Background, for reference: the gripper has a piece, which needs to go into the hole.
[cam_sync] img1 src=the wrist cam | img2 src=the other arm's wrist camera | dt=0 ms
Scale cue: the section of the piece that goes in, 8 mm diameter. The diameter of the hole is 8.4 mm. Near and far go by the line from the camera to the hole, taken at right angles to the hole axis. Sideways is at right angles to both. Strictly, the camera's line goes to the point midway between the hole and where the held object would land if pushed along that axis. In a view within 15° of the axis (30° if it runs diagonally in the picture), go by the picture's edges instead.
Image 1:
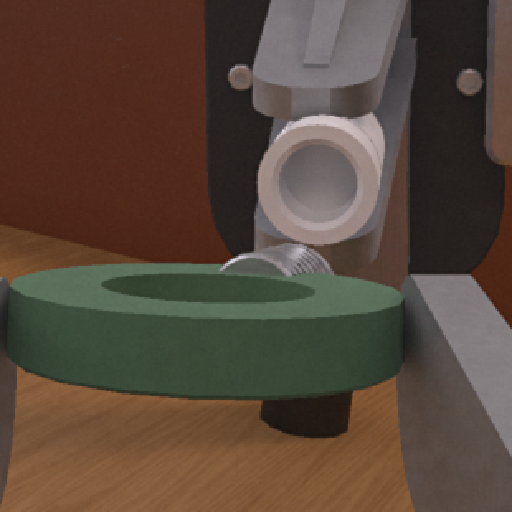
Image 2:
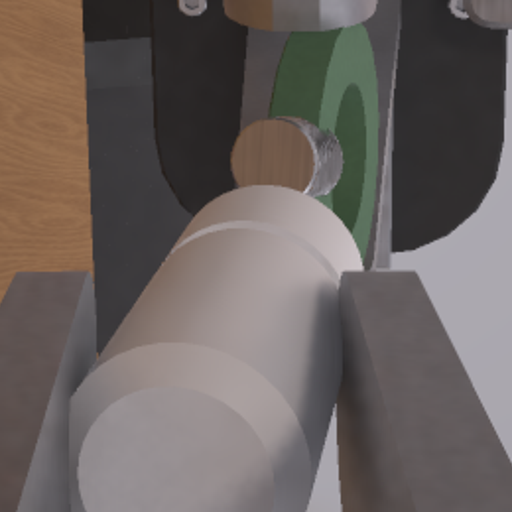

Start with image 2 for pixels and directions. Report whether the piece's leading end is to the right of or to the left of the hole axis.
left
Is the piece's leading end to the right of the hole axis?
no
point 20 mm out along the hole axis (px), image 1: x=300, y=223
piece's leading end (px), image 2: x=273, y=162
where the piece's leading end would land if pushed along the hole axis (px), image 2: x=210, y=271
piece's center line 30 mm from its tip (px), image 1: x=140, y=346
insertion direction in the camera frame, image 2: [-0.17, 0.14, -0.97]
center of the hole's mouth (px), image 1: x=317, y=184
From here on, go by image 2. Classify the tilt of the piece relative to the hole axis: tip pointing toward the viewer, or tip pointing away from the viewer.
toward
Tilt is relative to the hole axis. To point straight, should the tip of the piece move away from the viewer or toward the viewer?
away
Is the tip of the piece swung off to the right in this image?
No.
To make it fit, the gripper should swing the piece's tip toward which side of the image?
Right
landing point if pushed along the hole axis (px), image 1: x=319, y=221
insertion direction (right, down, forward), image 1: [0.12, -0.02, 0.99]
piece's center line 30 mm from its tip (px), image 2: x=349, y=157
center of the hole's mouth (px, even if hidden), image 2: x=268, y=278
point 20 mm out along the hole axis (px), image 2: x=306, y=194
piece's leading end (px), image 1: x=294, y=290
